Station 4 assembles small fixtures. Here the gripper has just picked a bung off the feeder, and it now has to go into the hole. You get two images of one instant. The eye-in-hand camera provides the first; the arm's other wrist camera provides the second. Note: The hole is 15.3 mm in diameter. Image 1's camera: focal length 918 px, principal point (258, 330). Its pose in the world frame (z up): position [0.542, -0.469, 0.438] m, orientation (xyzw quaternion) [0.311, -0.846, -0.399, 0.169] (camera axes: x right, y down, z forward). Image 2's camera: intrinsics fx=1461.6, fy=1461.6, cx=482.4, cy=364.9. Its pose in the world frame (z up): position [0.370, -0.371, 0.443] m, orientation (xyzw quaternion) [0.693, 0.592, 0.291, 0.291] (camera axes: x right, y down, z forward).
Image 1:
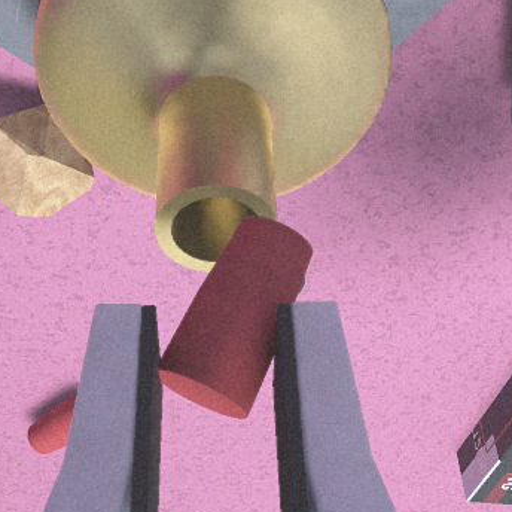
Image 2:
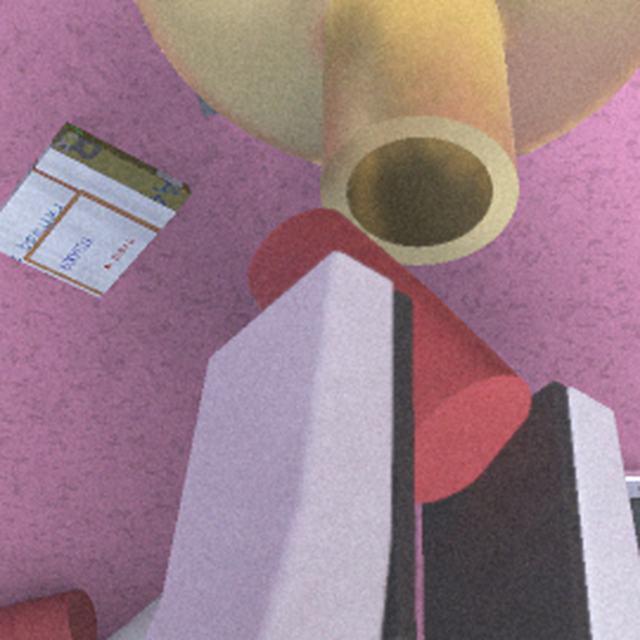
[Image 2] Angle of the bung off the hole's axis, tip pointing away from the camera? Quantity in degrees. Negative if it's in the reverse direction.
-1
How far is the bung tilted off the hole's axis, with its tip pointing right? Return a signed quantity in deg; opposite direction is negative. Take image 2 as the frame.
-33
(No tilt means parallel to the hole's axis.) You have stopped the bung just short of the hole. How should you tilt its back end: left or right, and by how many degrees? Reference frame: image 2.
Left, 33°
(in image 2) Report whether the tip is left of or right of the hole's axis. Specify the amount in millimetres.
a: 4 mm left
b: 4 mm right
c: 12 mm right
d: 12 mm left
d
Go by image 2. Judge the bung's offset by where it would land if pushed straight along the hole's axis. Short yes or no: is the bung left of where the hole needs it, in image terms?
Yes
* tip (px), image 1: (276, 237)
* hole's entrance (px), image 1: (216, 230)
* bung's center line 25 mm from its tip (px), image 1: (207, 380)
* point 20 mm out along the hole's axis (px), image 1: (218, 323)
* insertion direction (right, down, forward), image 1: [-0.04, -0.78, 0.62]
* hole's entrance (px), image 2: (419, 194)
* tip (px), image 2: (300, 258)
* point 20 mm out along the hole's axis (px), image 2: (426, 335)
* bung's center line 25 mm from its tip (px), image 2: (447, 422)
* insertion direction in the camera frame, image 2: [-0.06, -0.75, 0.66]
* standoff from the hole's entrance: 9 mm
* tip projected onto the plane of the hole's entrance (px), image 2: (302, 194)
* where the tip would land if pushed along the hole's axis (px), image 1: (274, 196)
